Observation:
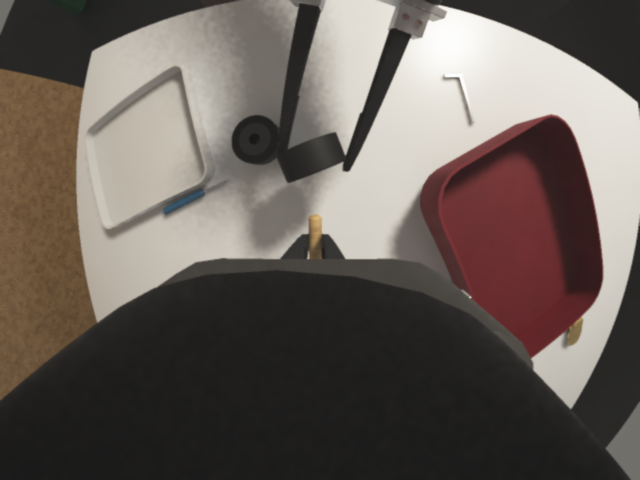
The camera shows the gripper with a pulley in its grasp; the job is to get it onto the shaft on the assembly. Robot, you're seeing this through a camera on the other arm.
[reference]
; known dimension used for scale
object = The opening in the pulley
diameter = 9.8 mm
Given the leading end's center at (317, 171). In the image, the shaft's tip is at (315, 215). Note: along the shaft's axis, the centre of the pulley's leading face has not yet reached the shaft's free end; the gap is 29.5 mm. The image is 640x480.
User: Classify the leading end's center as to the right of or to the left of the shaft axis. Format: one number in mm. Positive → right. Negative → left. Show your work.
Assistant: Leading end at (317, 171), shaft at (315, 215)
Gap along the axis ≈ 29.5 mm
Pushed straight on, it lands at (317, 214)
Its miss has a component of 1.9 px right
Scale that way ≈ 1.47 px/mm
Offset = 1.9 / 1.47 = 1.3 mm
Answer: 1.3
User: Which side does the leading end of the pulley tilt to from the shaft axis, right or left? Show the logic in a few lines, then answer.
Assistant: Leading end at (317, 171)
10 mm back along its center line: (311, 157)
If it were straight, that would be at (317, 156)
The difference has a component of 5.6 px left
At about 1.53 px/mm, that's 5.6 / 1.53 = 3.7 mm
Its tail end leans asin(3.7 / 10) = 22° that way, so its leading end points right
Answer: Right
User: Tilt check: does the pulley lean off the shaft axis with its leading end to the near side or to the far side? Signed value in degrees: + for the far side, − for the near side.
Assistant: -1
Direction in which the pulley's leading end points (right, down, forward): [0.37, 0.89, 0.28]
